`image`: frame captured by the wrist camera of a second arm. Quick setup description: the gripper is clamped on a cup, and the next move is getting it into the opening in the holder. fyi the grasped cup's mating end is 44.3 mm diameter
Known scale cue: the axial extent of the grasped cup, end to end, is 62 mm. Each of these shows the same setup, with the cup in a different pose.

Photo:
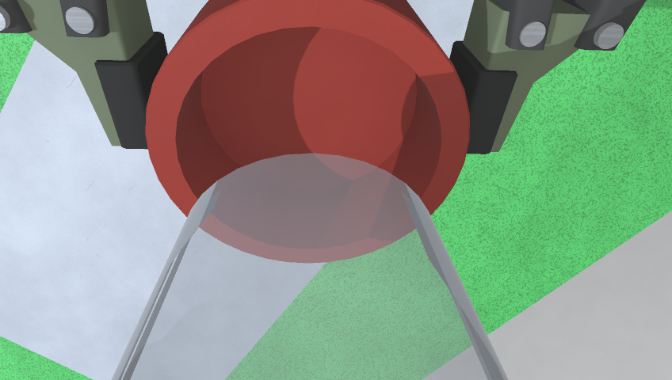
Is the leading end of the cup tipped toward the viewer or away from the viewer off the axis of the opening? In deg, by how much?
0°

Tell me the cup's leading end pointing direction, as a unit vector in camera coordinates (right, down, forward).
[-0.03, -0.63, 0.77]

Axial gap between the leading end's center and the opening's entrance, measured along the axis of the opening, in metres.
0.0232 m

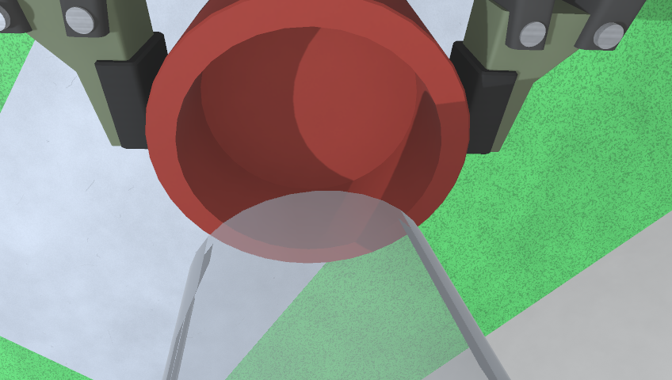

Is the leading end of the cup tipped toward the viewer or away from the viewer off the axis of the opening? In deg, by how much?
0°

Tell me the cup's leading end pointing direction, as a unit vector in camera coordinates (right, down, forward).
[-0.15, -0.62, 0.77]

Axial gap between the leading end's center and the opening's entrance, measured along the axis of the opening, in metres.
0.0245 m

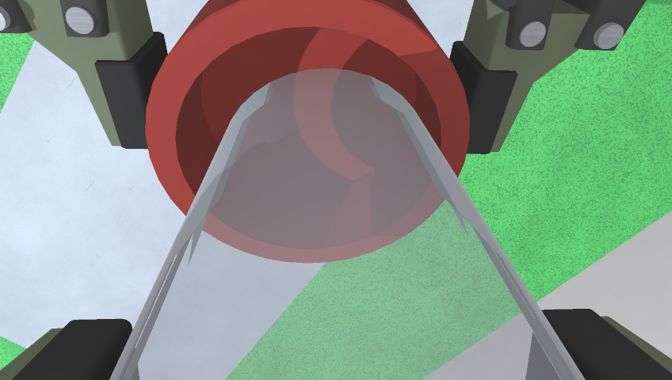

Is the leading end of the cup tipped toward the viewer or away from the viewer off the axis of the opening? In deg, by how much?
0°

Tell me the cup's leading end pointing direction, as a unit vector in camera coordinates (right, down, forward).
[-0.03, -0.63, 0.77]

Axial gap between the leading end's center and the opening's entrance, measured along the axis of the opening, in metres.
0.0004 m

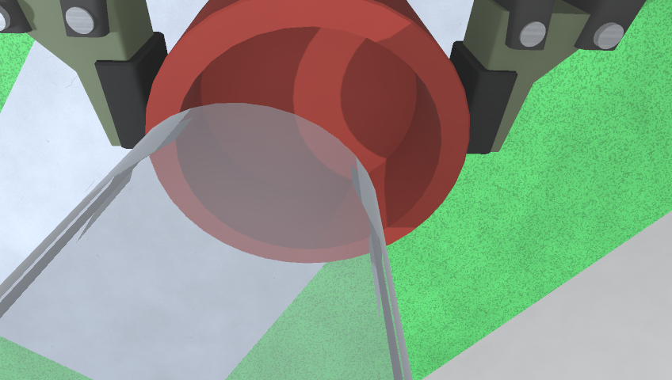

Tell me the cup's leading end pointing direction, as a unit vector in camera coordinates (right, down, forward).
[0.05, -0.63, 0.77]

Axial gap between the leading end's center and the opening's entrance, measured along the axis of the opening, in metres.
0.0184 m

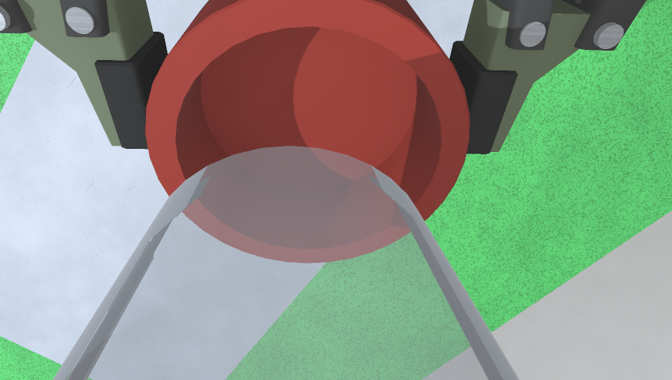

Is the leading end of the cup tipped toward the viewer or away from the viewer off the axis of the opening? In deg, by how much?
Away, 6°

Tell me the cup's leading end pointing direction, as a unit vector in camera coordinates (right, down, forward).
[-0.07, -0.54, 0.84]

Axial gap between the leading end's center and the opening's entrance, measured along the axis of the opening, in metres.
0.0289 m

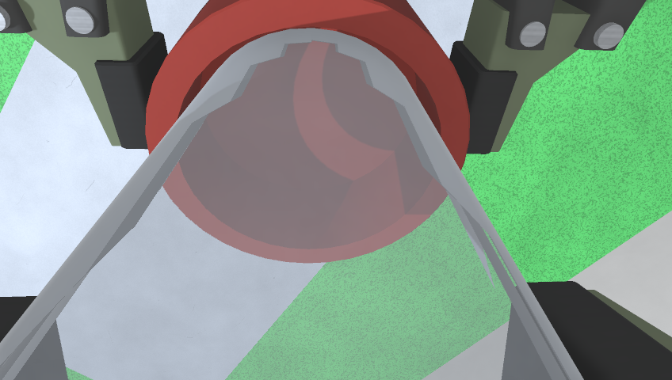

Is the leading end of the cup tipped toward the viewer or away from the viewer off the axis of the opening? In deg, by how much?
0°

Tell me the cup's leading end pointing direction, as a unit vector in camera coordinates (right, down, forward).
[0.01, -0.63, 0.77]

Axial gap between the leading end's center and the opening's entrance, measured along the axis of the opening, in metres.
0.0020 m

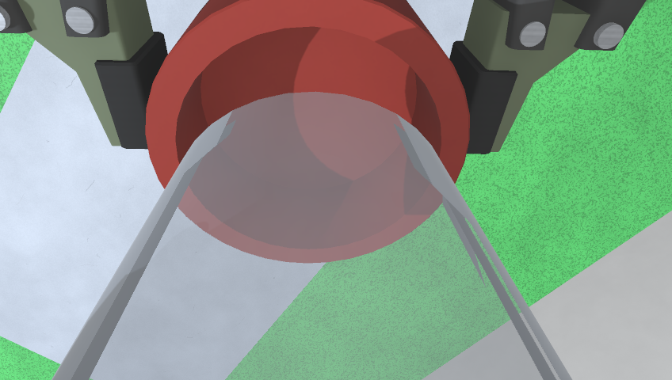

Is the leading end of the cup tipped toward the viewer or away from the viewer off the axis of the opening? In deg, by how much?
0°

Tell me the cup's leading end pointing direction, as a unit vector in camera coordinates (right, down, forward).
[-0.03, -0.63, 0.77]

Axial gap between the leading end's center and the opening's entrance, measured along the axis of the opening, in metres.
0.0226 m

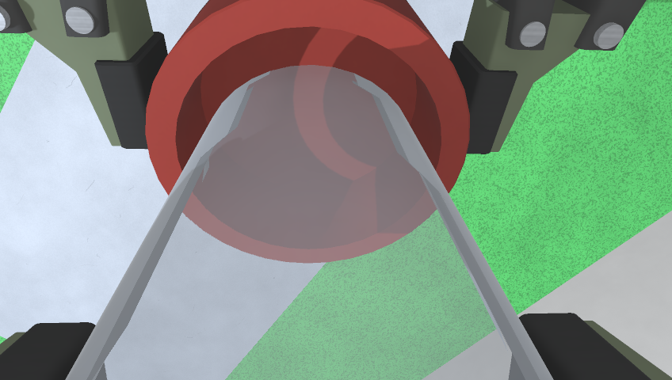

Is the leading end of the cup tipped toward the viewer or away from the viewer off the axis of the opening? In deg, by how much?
0°

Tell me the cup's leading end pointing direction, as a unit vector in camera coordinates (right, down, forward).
[-0.03, -0.63, 0.77]

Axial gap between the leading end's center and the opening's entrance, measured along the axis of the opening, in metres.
0.0016 m
